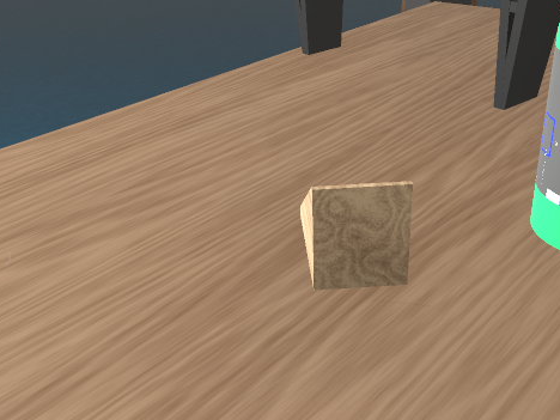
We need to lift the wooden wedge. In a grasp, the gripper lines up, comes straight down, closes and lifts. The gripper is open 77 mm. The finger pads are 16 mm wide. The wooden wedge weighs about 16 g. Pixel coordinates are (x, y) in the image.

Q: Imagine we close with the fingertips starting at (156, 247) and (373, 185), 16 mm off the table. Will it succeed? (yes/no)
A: no
